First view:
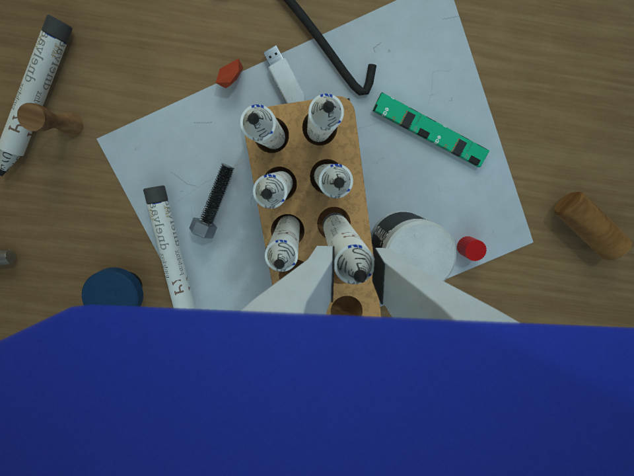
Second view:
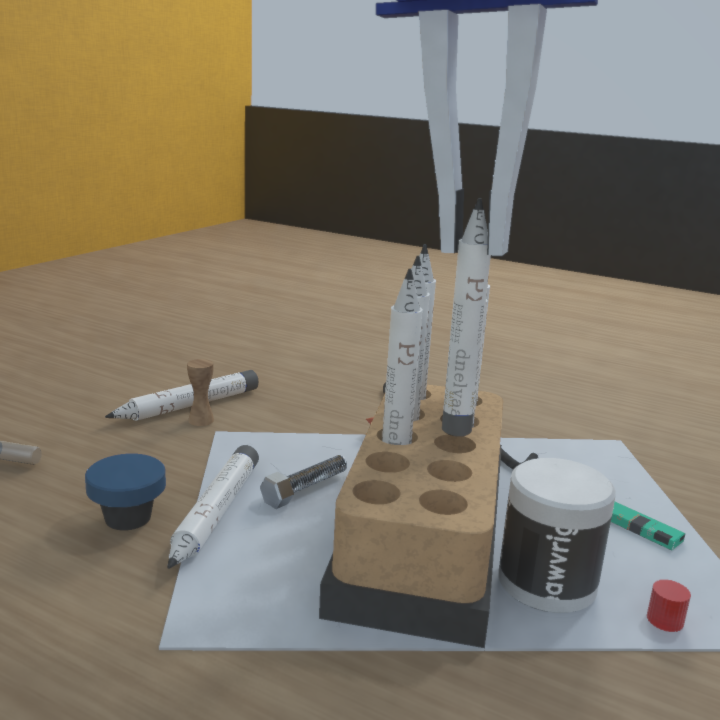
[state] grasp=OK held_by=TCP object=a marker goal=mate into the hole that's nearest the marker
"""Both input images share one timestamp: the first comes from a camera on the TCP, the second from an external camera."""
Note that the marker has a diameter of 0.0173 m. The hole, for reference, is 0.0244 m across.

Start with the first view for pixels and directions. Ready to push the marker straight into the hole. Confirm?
Yes. It's lined up and straight, so guide it straight in.
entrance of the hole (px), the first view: (333, 223)
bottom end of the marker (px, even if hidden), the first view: (334, 224)
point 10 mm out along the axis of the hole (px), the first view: (335, 225)
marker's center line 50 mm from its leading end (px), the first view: (341, 237)
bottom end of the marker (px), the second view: (456, 430)
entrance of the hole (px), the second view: (455, 443)
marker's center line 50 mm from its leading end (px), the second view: (464, 349)
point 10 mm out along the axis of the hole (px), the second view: (456, 427)
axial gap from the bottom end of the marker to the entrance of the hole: 0.008 m
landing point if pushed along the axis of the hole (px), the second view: (455, 443)
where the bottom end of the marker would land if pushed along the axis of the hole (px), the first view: (333, 222)
